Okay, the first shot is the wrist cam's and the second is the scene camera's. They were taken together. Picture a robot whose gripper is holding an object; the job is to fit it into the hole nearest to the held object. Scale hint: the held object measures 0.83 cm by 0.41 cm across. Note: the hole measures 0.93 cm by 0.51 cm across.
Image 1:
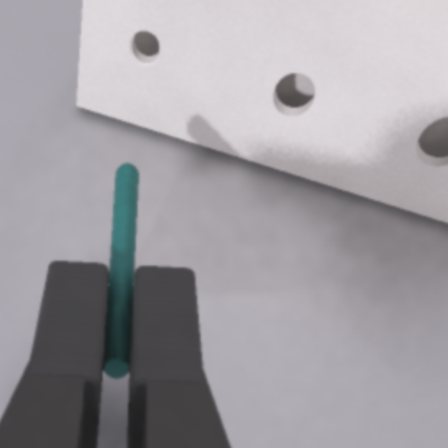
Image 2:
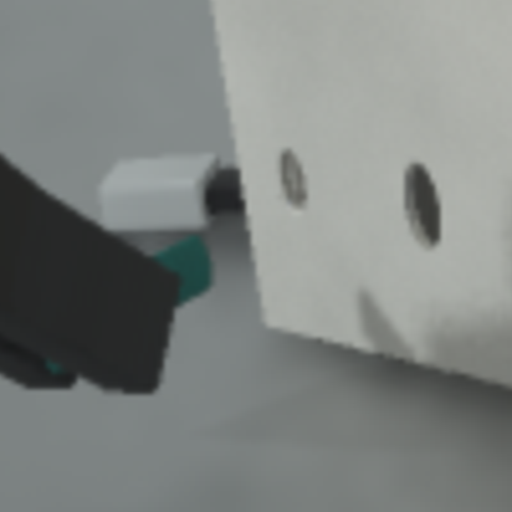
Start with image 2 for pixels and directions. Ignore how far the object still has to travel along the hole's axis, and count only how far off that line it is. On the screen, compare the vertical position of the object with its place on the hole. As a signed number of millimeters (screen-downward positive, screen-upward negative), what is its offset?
+5.9 mm
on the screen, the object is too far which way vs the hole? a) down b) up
a
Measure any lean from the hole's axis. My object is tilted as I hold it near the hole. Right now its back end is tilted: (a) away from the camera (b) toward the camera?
b
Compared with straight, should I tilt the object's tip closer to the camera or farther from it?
Closer to the camera.
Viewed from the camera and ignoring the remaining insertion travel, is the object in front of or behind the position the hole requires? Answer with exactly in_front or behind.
in_front
